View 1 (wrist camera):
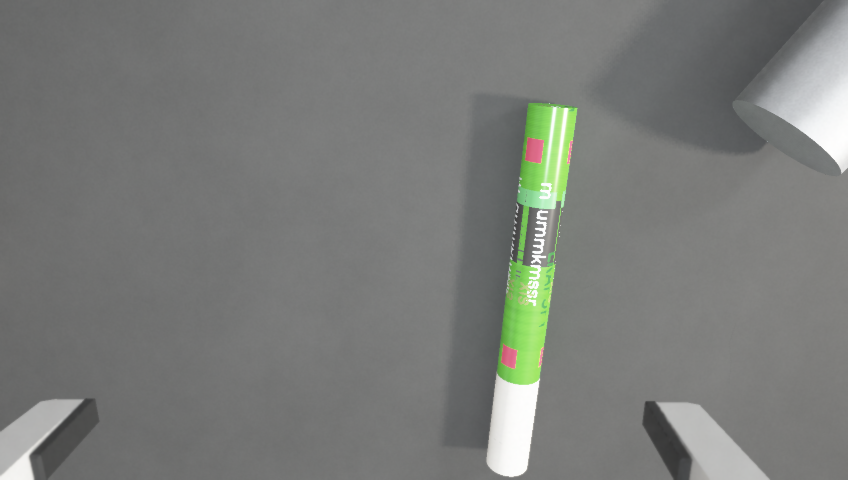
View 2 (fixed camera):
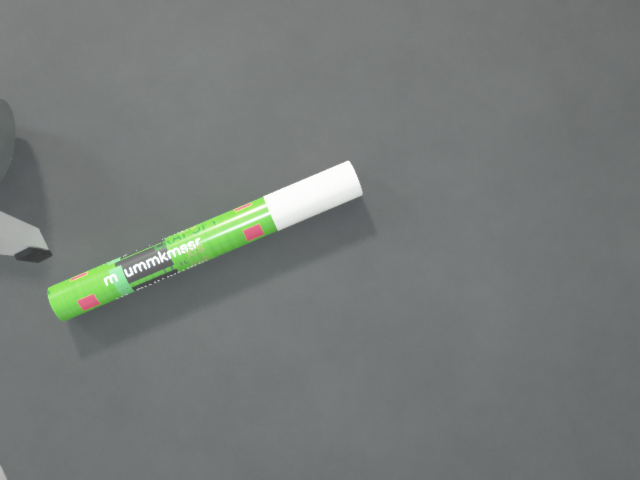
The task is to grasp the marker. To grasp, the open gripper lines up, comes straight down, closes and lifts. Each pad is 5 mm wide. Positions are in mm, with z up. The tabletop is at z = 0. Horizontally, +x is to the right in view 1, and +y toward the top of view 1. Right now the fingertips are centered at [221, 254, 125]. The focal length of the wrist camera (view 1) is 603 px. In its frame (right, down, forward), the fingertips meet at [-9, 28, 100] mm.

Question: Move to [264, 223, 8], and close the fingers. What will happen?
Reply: It's held firmly, and lifts cleanly.
